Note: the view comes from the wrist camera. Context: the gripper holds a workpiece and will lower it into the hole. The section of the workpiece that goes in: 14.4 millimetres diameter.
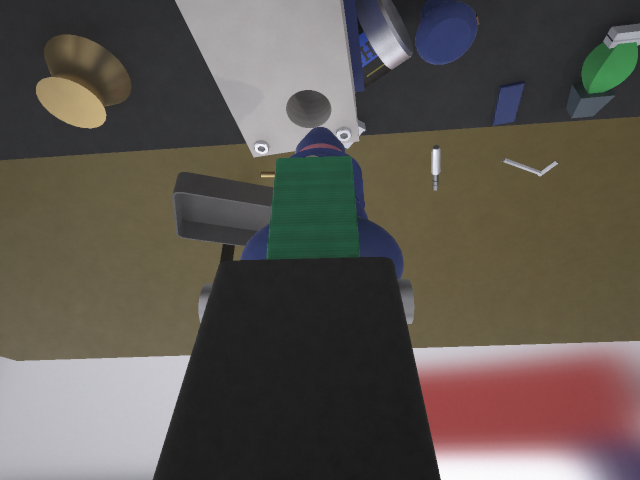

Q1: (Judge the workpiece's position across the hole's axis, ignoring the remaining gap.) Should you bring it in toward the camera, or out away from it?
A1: Out away from it
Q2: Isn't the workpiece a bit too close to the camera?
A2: Yes
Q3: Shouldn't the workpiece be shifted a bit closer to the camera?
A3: No
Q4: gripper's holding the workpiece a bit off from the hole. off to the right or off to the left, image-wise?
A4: to the right
